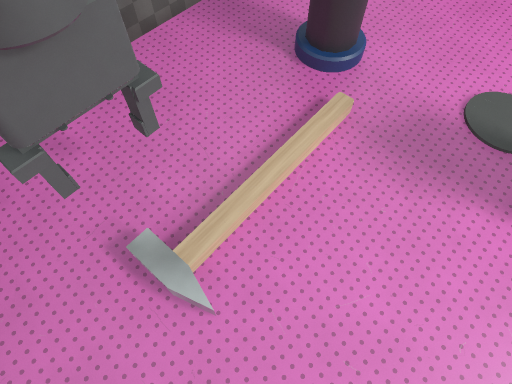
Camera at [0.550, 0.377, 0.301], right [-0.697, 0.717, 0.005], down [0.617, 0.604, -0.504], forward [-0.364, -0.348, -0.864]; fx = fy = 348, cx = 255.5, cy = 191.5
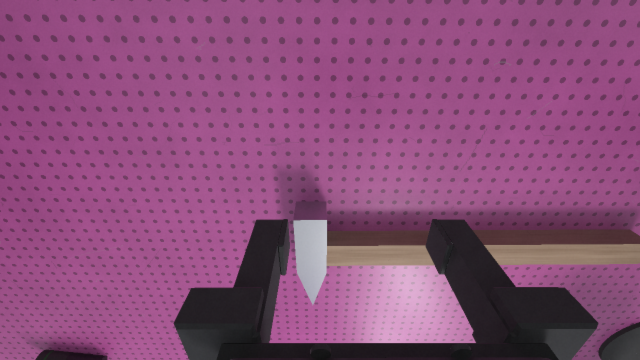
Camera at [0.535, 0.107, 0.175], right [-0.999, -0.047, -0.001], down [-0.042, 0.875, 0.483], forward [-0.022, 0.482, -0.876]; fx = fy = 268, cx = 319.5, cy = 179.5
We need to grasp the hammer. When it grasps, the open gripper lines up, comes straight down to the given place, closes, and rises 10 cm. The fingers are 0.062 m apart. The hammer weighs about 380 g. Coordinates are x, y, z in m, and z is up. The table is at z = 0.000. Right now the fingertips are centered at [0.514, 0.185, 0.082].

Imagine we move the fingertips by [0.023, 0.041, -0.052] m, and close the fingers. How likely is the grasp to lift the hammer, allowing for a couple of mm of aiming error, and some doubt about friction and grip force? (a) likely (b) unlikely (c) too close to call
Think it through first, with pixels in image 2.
Open fingertips: [263, 227] and [353, 227]
Their height above the table: 0.029 m
Way in: clear.
Between the pads: nothing. They close 0.006 m short of it.
Answer: b

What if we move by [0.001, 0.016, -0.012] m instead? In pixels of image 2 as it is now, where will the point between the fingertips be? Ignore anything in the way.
[349, 242]

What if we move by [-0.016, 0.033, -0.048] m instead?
[367, 225]
